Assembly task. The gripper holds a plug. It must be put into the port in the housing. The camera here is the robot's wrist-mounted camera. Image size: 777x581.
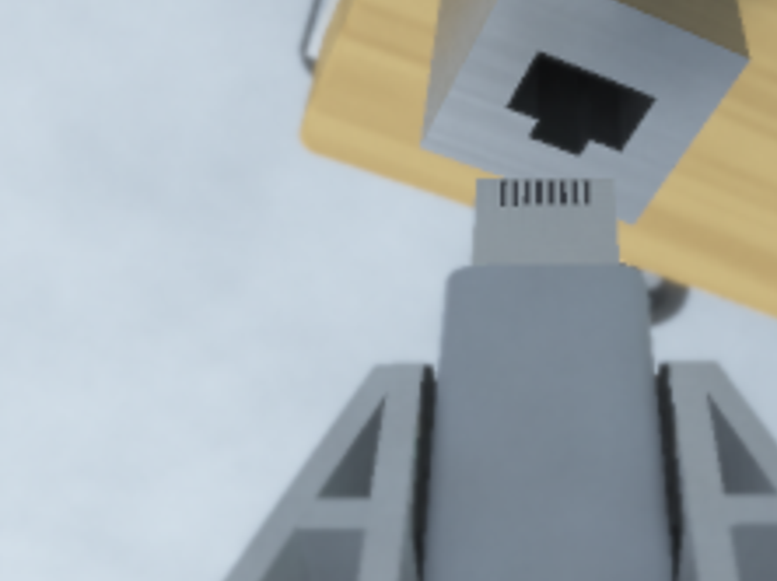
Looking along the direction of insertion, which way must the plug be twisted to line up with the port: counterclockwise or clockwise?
clockwise
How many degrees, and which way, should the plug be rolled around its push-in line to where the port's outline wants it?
25.6° clockwise.
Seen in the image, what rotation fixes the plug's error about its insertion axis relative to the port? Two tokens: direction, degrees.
clockwise 25.6
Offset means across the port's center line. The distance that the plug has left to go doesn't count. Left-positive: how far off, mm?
3.3 mm
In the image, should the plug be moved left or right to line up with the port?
Right
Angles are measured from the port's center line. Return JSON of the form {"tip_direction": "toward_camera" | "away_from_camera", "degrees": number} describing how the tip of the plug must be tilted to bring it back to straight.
{"tip_direction": "toward_camera", "degrees": 1.9}
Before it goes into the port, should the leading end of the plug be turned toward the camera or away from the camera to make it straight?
toward
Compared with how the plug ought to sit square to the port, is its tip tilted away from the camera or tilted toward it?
Away from the camera
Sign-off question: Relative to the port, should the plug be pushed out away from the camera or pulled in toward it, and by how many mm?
In toward the camera, 2.6 mm
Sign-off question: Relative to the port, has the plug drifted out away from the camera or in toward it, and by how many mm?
Out away from the camera, 2.6 mm
